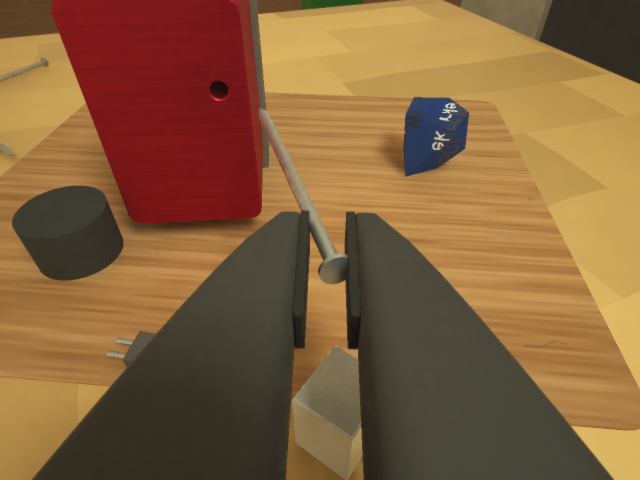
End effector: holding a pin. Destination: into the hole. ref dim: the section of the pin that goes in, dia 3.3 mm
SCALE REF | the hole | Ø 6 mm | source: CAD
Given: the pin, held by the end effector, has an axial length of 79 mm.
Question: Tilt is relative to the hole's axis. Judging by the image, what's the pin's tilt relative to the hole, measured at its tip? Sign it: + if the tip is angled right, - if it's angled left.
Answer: -11.3°

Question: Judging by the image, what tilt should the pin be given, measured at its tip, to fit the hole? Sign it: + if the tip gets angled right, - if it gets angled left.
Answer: 11.3°

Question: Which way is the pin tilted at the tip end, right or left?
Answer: Left

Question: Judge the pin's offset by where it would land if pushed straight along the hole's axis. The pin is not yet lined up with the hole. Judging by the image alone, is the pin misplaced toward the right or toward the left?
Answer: Toward the right

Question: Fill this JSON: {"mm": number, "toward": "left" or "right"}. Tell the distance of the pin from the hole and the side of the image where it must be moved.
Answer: {"mm": 14, "toward": "left"}

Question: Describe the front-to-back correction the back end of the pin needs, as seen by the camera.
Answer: Leaning away from the camera
